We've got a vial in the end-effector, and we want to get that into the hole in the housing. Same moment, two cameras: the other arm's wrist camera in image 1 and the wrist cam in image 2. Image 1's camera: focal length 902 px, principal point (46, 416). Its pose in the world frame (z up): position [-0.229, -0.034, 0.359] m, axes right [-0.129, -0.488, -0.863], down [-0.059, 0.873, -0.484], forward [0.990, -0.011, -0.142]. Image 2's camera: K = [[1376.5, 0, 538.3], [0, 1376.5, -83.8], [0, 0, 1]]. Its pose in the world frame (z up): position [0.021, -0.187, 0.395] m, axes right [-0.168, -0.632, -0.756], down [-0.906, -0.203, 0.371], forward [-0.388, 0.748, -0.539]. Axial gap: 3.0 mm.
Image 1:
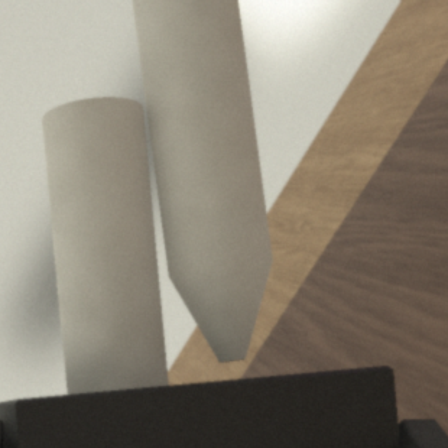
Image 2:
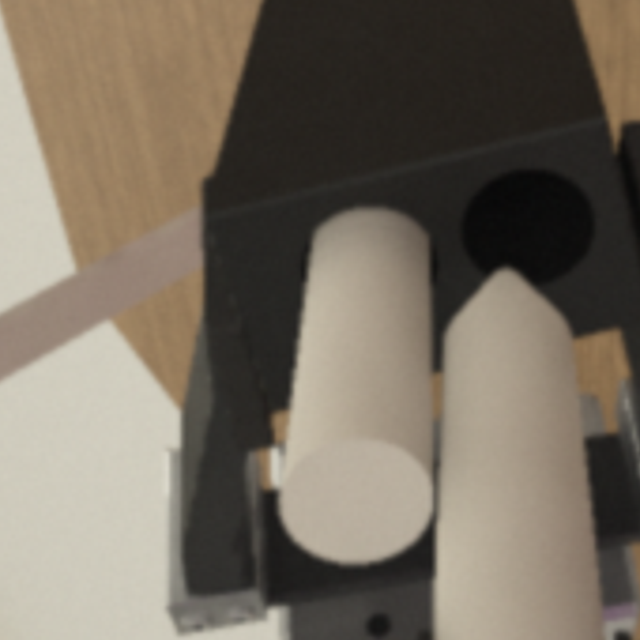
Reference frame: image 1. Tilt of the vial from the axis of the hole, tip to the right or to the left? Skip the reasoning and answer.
right

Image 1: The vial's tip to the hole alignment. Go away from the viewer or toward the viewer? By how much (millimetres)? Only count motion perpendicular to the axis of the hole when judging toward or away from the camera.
away, 6.7 mm

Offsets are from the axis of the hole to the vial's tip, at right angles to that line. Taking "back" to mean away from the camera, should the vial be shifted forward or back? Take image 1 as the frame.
back

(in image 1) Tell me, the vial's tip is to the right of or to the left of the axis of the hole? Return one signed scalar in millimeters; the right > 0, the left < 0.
-2.2

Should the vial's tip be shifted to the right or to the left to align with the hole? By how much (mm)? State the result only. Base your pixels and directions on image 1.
right, 2.2 mm
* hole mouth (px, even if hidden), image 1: (248, 379)
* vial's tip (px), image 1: (232, 360)
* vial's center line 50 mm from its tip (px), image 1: (190, 40)
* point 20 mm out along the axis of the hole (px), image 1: (237, 256)
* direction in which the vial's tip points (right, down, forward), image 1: [0.13, 0.99, 0.00]
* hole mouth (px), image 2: (528, 228)
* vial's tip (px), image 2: (505, 282)
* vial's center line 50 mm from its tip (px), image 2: (516, 570)
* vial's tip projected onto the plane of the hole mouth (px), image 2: (504, 269)
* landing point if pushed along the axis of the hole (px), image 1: (234, 380)

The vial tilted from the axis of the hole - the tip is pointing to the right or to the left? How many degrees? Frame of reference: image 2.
right, 2°

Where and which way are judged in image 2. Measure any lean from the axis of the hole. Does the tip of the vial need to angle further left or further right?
Further left
